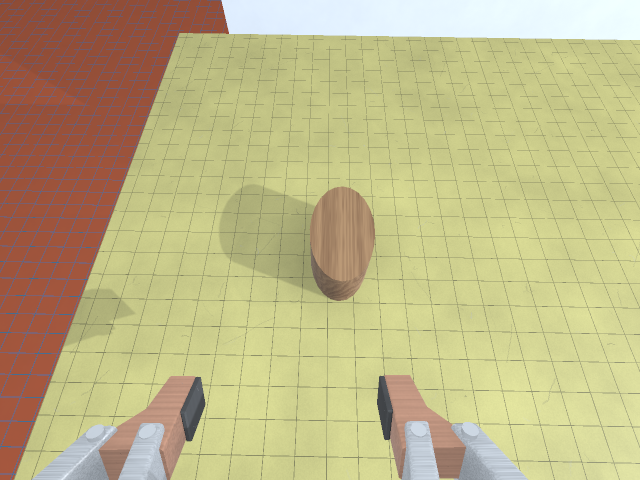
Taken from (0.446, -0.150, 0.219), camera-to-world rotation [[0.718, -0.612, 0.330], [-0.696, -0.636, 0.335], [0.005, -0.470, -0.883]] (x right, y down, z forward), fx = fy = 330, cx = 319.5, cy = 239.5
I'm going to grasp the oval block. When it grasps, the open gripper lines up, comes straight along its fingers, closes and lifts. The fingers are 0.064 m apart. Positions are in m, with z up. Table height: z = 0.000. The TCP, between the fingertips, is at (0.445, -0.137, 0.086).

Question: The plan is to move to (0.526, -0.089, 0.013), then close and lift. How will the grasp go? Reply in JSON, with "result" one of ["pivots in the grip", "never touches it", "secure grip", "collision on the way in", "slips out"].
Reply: {"result": "secure grip"}

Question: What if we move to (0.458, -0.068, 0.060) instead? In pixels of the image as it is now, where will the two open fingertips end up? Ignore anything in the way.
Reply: (163, 269) and (286, 269)

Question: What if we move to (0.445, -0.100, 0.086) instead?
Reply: (151, 318) and (309, 317)
